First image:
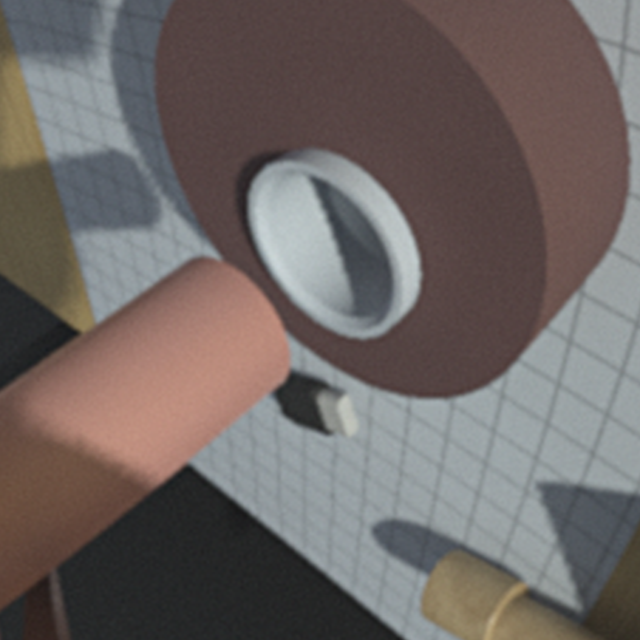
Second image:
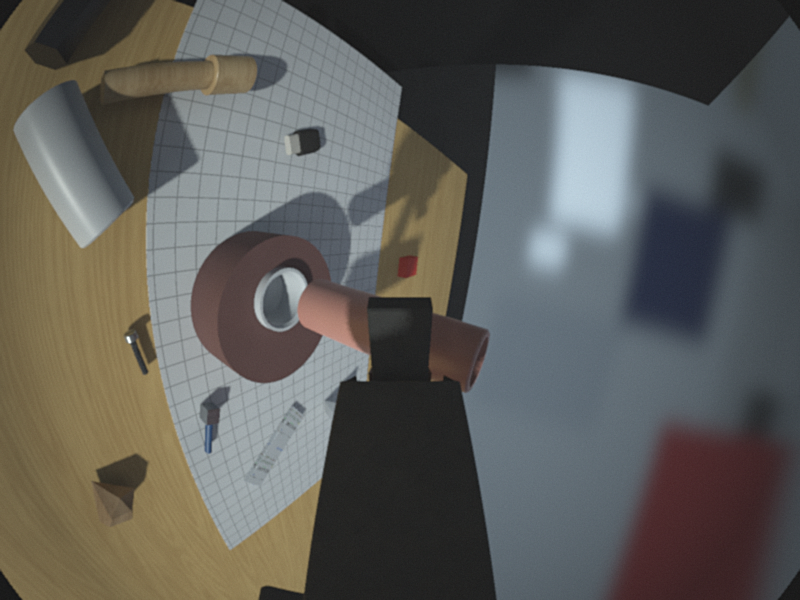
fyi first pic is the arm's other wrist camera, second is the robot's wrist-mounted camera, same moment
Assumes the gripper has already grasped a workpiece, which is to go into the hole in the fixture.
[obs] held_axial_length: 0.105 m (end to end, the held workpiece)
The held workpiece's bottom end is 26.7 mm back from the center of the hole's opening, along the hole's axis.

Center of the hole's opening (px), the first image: (322, 252)
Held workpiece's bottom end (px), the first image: (231, 323)
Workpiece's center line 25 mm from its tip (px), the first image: (145, 389)
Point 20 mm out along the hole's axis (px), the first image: (261, 299)
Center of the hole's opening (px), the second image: (285, 300)
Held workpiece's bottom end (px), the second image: (316, 303)
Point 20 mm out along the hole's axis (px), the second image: (305, 307)
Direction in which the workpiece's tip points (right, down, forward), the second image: [-0.86, -0.26, 0.44]
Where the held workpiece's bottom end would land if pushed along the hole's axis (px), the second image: (288, 294)
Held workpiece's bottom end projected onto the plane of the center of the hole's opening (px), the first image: (313, 259)
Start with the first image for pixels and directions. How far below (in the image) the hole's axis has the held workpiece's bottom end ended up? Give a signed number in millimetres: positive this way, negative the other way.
0.0
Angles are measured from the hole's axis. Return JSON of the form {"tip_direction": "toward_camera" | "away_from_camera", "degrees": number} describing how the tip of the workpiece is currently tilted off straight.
{"tip_direction": "away_from_camera", "degrees": 2.1}
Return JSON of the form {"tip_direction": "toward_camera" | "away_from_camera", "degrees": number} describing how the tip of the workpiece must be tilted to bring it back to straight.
{"tip_direction": "toward_camera", "degrees": 2.1}
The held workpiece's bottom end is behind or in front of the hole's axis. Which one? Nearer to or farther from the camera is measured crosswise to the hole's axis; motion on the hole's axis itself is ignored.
Behind
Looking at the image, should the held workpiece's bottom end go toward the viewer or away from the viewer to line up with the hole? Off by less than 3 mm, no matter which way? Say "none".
Toward
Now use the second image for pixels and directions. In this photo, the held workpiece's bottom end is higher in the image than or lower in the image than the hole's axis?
Higher
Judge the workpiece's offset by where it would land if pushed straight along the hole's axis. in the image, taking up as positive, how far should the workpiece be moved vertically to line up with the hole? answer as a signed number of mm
-4.2 mm
